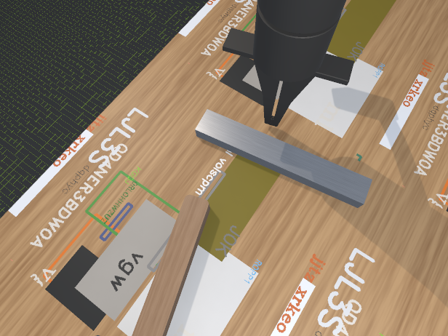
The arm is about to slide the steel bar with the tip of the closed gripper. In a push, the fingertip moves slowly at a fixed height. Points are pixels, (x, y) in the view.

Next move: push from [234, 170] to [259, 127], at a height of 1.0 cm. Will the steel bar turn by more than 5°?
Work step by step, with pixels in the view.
In the view, it goes mostly up.
The center of mass is at [279, 156].
The push's line passes left of the center of mass.
Pushing up, left of the center of mass, turns it clockwise.
Answer: Yes.
